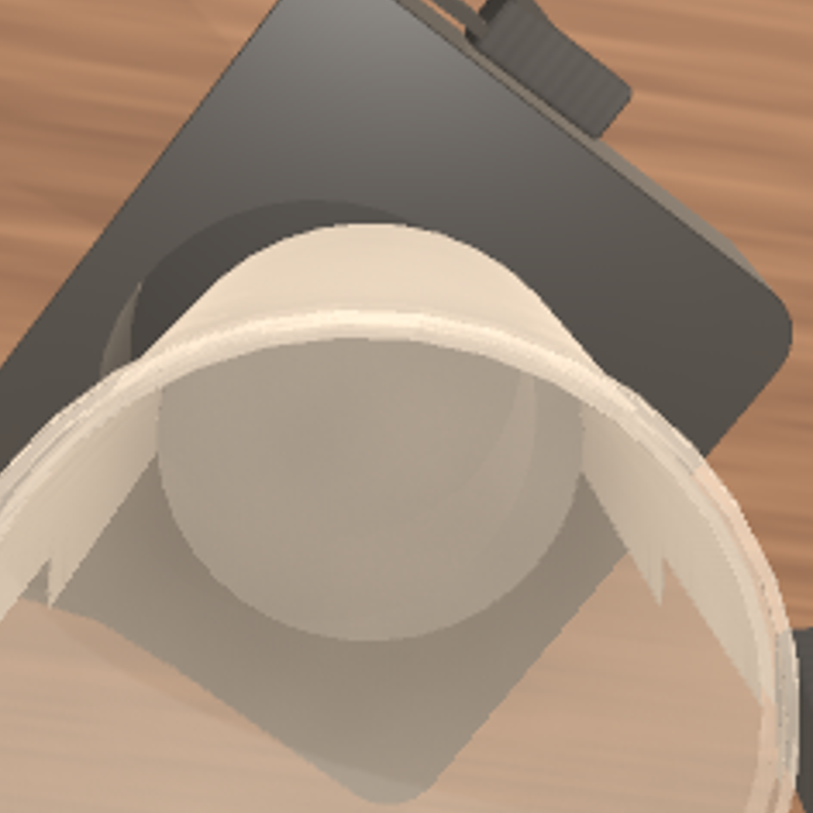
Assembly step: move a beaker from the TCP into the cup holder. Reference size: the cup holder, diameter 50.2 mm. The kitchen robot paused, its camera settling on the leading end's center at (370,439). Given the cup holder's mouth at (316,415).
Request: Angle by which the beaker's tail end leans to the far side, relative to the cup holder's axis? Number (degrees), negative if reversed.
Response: 1

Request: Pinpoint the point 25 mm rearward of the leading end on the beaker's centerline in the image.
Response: (367,523)

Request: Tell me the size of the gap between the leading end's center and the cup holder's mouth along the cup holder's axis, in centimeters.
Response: 1.16 cm

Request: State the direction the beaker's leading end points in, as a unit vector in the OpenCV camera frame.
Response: [-0.02, -0.22, 0.98]

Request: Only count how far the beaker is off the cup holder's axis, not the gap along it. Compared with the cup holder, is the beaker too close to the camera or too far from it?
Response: Too close

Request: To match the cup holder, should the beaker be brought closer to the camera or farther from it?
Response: Farther

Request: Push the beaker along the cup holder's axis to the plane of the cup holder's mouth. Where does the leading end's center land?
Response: (372,408)

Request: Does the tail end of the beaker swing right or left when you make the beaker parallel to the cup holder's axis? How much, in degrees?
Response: 0°

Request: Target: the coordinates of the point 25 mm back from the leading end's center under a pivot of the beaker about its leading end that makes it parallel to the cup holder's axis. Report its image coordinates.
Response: (366,519)

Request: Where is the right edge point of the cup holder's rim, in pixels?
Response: (534,437)

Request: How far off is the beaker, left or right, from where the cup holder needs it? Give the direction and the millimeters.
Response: 6.2 mm right
